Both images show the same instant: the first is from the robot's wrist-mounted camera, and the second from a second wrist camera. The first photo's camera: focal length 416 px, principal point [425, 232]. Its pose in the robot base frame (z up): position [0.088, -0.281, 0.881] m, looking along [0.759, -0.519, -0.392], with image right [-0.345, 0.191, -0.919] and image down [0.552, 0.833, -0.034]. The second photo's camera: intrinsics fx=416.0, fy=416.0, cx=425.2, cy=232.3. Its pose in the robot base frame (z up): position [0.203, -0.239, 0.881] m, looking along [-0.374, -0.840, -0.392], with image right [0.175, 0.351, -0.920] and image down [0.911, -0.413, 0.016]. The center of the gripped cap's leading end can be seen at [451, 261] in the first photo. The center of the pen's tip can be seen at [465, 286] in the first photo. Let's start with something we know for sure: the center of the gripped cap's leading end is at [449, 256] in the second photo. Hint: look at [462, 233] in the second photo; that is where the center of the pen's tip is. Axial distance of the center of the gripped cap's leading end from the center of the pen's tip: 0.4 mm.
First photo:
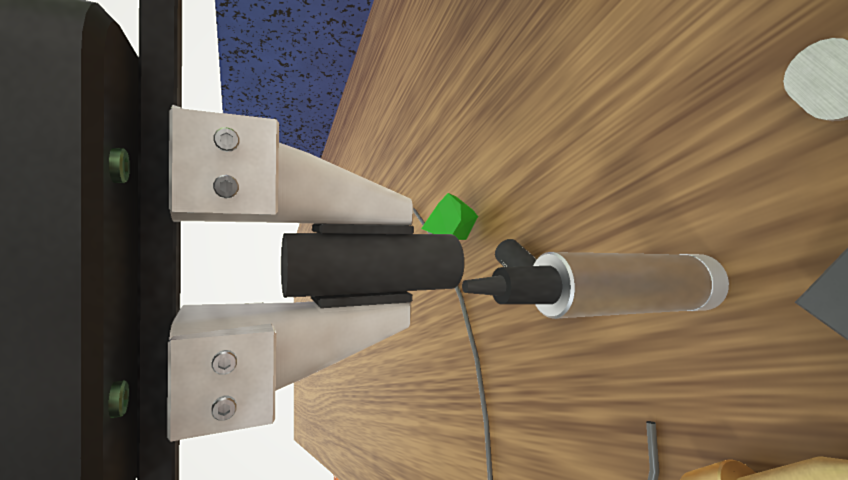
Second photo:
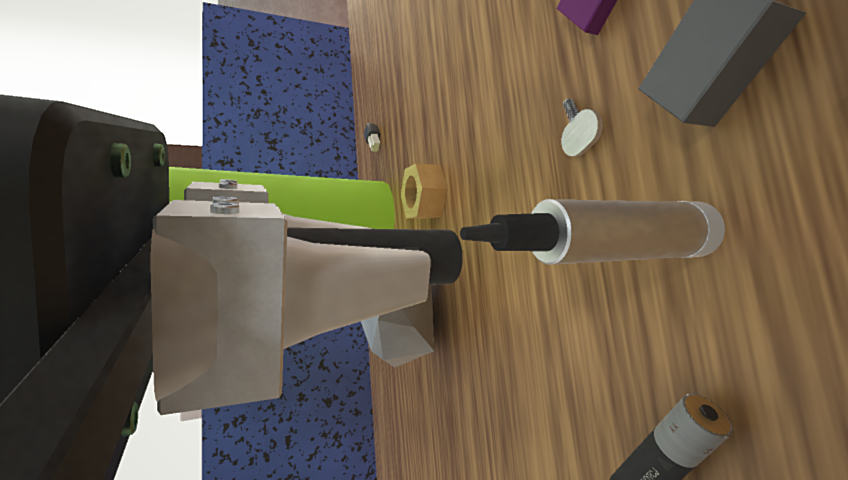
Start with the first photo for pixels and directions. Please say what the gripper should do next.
Move the gripped cap 0.006 m down in the image and 0.006 m closer to the camera. Then slide it straight on.
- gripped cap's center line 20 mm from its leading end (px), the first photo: [375, 263]
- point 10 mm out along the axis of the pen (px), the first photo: [426, 287]
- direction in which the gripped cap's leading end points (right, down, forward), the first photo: [0.91, 0.01, 0.42]
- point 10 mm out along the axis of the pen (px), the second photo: [424, 234]
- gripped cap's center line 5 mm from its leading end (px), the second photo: [432, 257]
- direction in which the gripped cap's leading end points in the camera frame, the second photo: [0.91, 0.01, 0.42]
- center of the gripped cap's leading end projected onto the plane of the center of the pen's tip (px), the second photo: [451, 256]
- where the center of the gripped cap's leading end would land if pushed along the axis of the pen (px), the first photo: [452, 261]
